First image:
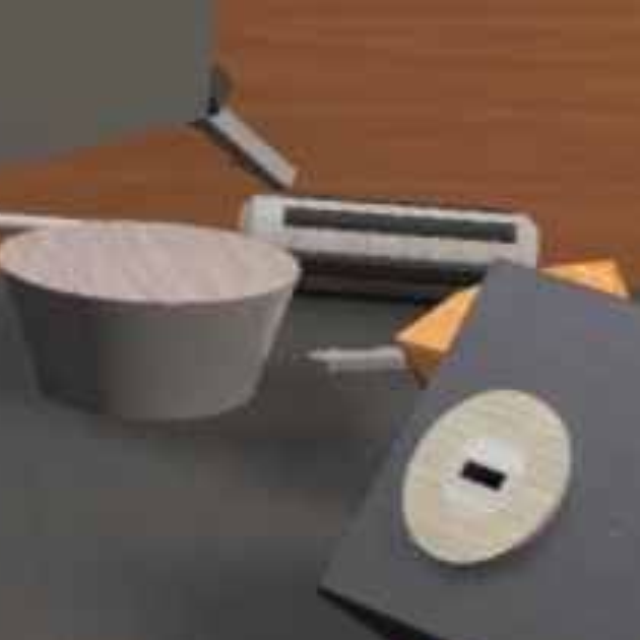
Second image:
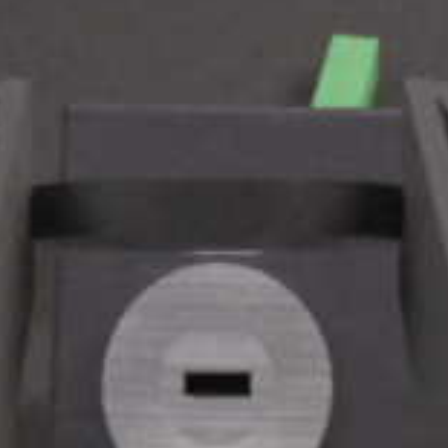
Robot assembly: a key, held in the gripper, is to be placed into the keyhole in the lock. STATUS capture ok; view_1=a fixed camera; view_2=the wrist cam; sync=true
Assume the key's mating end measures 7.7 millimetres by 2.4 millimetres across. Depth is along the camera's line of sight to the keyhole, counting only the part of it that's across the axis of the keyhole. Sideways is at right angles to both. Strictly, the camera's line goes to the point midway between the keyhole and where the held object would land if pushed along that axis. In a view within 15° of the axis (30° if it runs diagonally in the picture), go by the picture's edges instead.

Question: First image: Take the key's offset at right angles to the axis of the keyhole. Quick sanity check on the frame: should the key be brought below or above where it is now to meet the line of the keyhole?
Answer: Below
